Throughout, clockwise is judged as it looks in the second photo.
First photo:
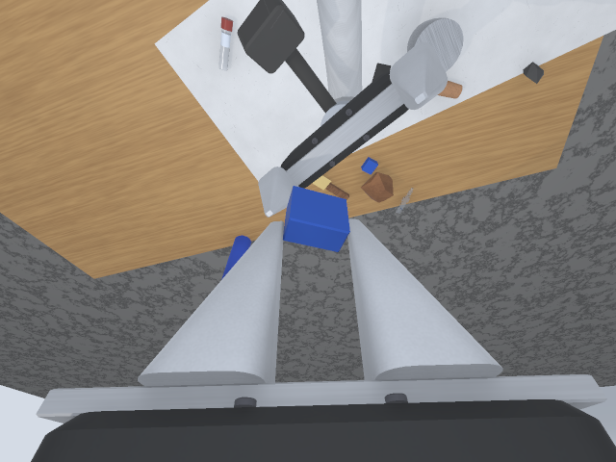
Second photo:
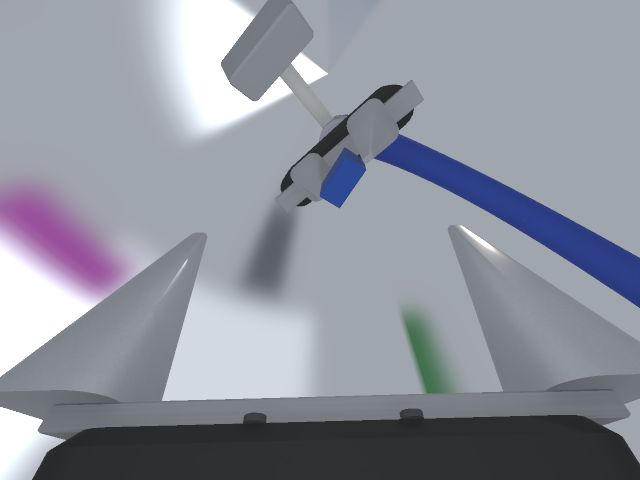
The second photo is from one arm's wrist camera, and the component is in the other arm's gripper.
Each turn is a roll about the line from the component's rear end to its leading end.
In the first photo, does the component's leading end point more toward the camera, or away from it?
Away

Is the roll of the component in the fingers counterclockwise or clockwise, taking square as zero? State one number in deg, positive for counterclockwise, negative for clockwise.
18
